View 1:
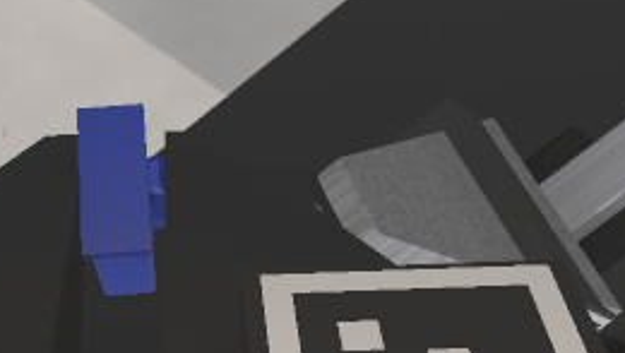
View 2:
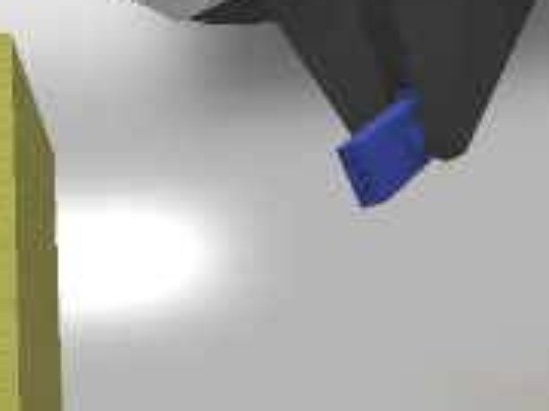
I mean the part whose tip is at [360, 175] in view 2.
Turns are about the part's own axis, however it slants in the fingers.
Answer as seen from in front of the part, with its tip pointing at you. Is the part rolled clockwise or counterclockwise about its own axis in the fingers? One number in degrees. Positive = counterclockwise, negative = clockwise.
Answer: -2

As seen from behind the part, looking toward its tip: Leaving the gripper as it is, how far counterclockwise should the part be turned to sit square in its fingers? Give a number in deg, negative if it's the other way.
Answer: -2

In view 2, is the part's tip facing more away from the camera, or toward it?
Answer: toward
